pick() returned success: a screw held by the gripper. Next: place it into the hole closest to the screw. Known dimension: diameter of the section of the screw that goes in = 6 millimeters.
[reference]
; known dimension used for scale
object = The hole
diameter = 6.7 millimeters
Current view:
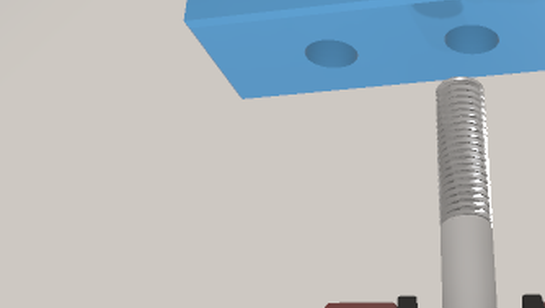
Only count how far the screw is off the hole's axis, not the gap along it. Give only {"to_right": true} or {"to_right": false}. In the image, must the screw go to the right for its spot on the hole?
{"to_right": true}

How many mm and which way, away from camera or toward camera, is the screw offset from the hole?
2.0 mm away from the camera.

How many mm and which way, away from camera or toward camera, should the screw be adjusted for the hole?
2.0 mm toward the camera.

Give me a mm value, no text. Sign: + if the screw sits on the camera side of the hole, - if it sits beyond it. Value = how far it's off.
-2.0

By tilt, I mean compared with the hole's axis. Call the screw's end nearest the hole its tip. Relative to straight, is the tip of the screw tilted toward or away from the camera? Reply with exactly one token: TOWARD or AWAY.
AWAY

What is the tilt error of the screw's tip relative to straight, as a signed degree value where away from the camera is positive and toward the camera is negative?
+7°

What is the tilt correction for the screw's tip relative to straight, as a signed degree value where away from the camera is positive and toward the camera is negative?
-7°

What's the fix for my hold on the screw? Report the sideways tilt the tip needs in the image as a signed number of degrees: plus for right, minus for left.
3°

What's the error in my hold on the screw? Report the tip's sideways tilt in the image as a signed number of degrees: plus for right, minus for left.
-3°

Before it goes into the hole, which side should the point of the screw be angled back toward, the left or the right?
It should be angled back toward the right.
